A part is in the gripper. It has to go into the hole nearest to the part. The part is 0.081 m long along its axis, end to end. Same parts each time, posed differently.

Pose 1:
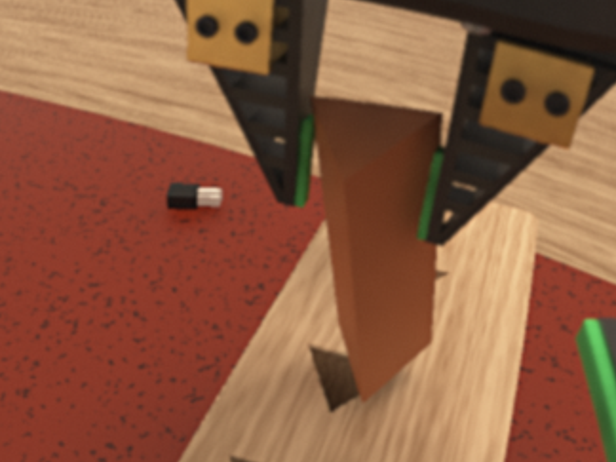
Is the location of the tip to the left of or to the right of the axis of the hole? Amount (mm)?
right, 7.8 mm
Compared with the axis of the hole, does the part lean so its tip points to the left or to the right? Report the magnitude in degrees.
right, 6.5°
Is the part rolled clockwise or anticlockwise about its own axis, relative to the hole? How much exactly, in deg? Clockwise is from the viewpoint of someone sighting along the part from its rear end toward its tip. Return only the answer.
0.0°
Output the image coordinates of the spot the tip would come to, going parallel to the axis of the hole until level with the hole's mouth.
[374, 378]
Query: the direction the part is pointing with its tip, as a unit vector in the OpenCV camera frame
[0.12, 0.51, 0.85]

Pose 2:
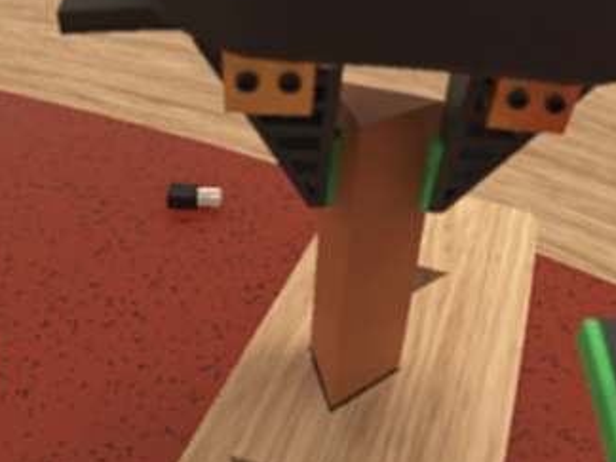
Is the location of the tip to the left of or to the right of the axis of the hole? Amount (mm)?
0.0 mm
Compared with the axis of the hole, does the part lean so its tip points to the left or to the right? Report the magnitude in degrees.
0.0°
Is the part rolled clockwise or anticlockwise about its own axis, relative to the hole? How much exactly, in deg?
0.0°
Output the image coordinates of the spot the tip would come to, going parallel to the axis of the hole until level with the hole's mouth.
[346, 373]
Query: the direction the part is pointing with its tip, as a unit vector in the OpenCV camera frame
[-0.04, 0.72, 0.69]

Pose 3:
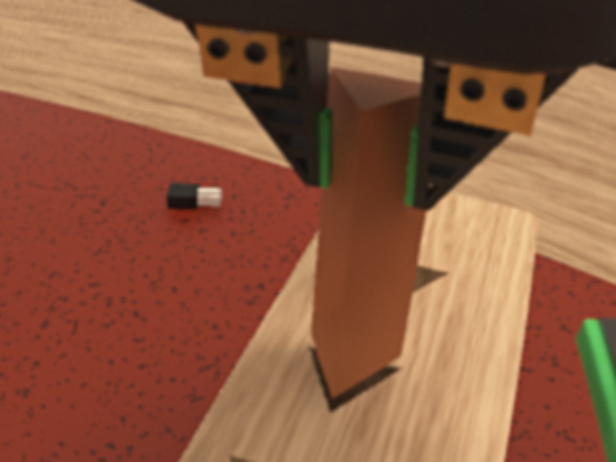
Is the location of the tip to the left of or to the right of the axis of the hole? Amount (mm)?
0.0 mm
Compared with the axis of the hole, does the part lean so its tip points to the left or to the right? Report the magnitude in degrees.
0.0°
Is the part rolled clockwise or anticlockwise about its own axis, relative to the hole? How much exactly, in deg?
0.0°
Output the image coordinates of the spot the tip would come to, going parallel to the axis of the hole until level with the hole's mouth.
[346, 373]
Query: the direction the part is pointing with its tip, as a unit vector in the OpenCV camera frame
[-0.04, 0.72, 0.69]

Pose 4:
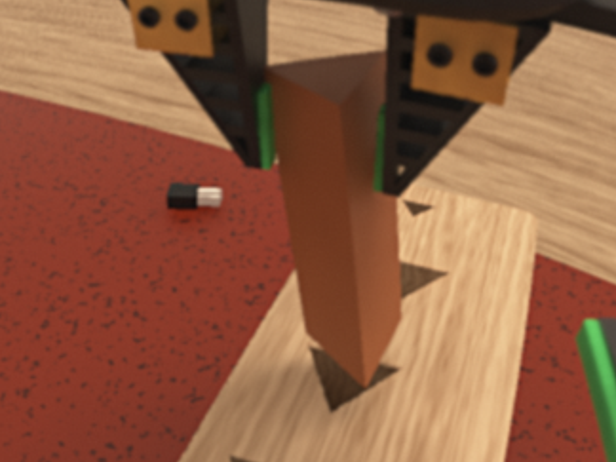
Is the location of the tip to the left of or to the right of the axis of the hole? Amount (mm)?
right, 2.0 mm
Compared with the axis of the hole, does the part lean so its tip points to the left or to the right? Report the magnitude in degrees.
right, 8.8°
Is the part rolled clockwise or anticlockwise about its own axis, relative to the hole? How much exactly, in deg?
anticlockwise, 22.8°
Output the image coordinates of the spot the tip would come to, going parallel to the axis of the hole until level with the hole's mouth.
[353, 378]
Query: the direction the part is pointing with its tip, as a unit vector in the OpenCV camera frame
[0.13, 0.65, 0.75]

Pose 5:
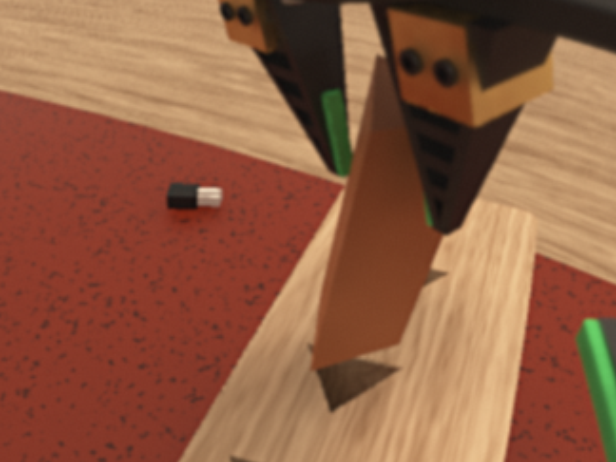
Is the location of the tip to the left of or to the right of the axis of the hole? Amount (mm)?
left, 2.2 mm
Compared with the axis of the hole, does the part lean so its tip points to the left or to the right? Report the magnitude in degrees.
left, 6.3°
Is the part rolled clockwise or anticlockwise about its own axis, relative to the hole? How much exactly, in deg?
clockwise, 17.2°
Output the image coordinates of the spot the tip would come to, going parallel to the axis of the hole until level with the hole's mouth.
[339, 369]
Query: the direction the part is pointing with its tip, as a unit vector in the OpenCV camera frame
[-0.11, 0.51, 0.85]
